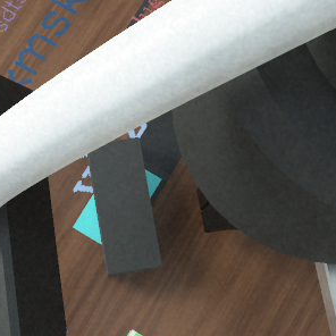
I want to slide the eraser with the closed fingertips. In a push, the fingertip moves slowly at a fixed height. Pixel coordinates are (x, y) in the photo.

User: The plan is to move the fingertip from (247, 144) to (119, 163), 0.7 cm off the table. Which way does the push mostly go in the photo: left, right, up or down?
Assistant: left

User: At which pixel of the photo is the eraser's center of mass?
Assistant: (123, 207)

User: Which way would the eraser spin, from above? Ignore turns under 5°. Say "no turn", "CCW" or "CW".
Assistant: CCW
